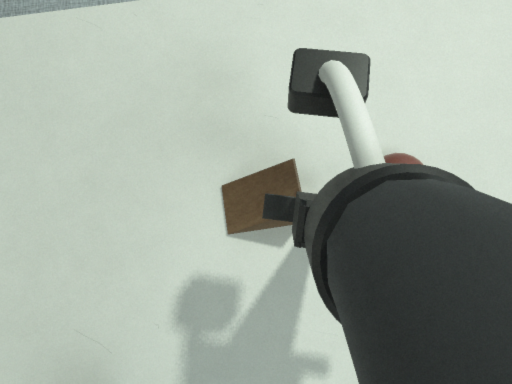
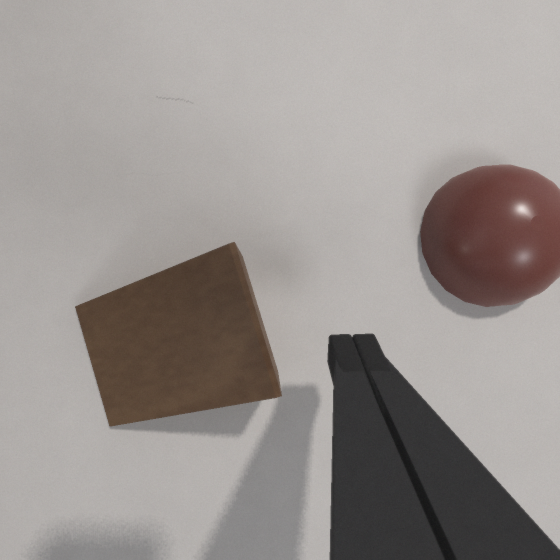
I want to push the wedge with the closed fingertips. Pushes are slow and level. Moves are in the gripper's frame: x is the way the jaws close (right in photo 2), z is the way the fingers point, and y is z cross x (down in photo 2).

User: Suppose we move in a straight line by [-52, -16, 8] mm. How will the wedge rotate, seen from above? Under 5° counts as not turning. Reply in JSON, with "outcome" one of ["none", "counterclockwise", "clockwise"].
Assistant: {"outcome": "counterclockwise"}

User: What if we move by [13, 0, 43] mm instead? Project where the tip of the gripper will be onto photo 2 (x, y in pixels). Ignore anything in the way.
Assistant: [359, 292]
